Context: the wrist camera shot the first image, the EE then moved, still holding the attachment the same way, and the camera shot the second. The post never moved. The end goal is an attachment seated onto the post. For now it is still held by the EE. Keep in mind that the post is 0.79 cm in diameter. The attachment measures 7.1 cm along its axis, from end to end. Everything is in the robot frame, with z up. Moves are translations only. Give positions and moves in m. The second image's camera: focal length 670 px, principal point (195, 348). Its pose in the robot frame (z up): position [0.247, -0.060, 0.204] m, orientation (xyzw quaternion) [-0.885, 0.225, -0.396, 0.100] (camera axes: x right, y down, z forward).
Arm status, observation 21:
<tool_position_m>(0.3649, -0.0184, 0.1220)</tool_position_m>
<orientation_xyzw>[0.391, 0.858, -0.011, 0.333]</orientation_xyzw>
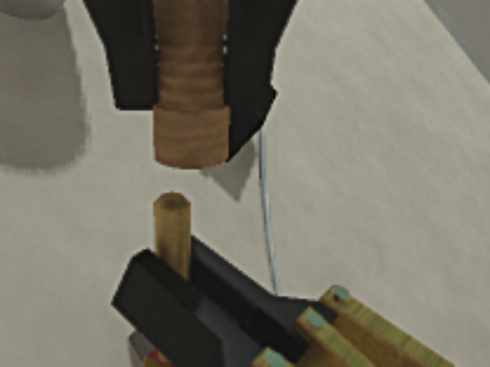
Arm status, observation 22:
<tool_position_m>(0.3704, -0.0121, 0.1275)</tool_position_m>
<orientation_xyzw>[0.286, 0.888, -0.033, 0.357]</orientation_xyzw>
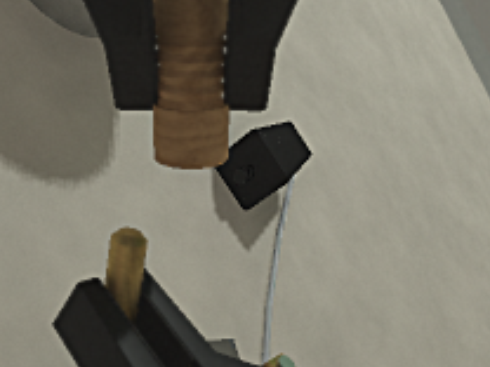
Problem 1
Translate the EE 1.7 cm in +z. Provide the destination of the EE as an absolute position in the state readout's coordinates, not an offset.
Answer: (0.3704, -0.0121, 0.1445)
